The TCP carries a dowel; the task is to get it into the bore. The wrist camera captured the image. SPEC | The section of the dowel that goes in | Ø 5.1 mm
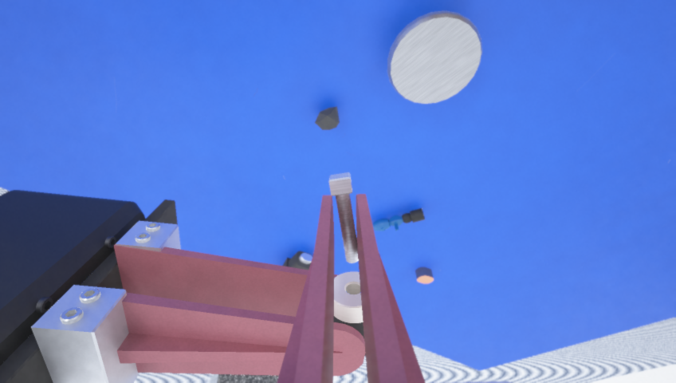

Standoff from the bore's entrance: 7.4 mm
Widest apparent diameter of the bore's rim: 16 px
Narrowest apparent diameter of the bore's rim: 11 px
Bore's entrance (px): (353, 287)
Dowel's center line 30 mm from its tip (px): (340, 182)
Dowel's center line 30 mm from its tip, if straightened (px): (351, 186)

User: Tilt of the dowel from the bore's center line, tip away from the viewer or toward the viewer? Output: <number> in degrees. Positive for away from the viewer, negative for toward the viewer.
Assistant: -8.8
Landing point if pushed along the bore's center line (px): (353, 276)

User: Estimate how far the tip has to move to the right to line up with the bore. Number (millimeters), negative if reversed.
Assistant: 0.0
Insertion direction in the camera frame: [0.04, 0.89, 0.45]
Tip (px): (353, 260)

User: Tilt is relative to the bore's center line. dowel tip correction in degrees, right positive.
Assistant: -7.1

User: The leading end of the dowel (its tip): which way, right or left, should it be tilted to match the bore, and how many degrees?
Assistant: Left, 7.1°

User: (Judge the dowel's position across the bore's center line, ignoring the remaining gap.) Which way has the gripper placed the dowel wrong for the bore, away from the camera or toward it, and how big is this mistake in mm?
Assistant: Away from the camera, 6.5 mm.
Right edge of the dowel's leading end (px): (358, 259)
